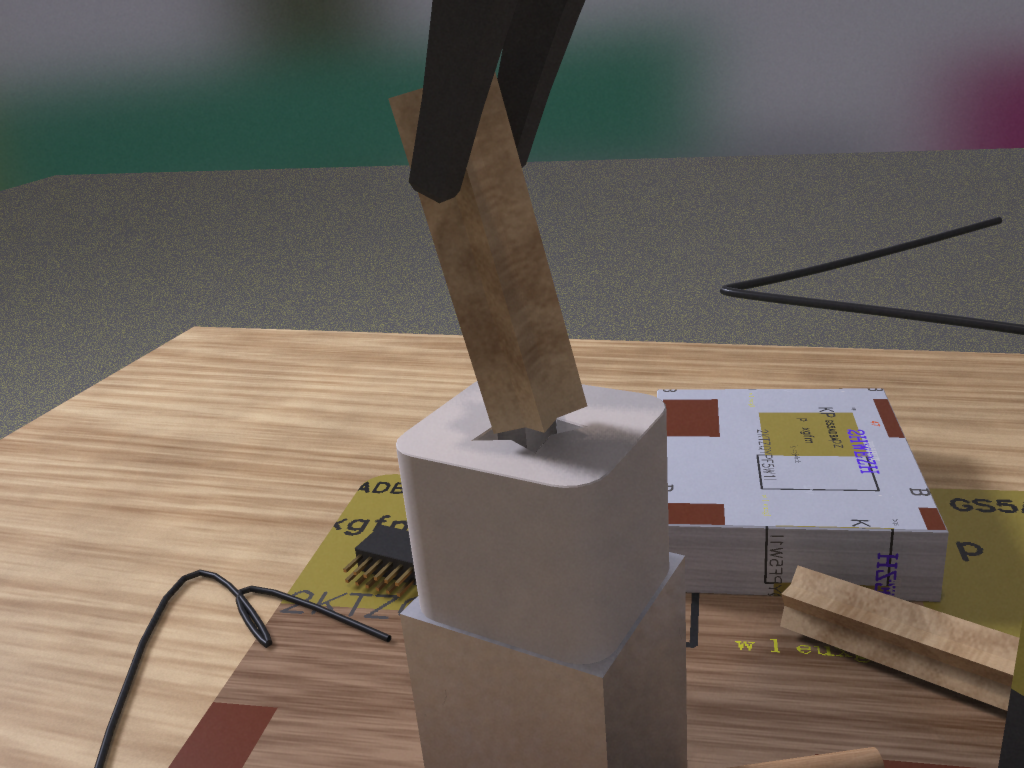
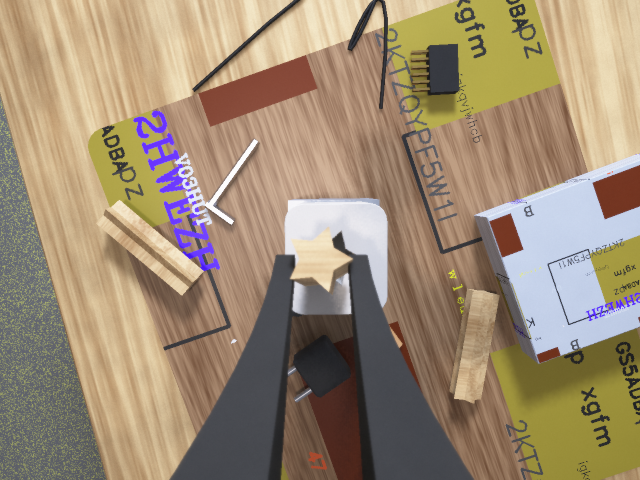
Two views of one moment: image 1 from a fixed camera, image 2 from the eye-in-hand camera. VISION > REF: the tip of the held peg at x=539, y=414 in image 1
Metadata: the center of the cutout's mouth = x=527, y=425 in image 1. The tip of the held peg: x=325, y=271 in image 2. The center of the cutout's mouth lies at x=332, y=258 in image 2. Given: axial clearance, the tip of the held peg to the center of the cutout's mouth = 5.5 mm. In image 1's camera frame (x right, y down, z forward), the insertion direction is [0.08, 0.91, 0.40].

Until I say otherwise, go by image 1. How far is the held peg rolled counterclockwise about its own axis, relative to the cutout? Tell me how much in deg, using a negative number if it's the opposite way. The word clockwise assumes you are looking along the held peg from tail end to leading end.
-1
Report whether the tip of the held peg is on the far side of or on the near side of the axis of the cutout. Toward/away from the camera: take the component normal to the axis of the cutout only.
Near side
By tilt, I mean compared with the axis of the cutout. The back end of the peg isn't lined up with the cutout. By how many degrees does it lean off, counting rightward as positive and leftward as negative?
-11°
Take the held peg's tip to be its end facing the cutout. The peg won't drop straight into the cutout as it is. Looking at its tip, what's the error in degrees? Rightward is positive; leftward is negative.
+11°
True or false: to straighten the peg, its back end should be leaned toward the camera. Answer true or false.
true
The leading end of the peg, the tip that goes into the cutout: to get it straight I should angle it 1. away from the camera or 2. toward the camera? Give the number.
1
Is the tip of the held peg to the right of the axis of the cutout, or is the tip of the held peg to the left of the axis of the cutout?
Right
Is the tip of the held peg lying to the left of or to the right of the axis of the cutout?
Right
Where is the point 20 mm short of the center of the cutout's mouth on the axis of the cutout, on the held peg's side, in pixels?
x=520, y=348
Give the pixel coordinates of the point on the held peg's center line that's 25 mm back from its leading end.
x=509, y=314
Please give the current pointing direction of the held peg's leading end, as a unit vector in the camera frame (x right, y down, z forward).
[0.27, 0.91, 0.31]
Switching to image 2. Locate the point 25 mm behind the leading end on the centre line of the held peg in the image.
x=323, y=268
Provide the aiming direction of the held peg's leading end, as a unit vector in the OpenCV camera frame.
[0.04, 0.13, 0.99]
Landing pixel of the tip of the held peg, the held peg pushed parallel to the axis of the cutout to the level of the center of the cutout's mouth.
x=325, y=270
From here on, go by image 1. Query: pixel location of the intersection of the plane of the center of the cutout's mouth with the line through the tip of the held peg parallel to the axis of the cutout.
x=540, y=436
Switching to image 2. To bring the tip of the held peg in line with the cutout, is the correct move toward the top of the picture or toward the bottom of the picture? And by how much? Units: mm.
6 mm up
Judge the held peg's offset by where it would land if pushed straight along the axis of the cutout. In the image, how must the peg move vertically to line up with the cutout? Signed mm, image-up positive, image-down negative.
+6 mm
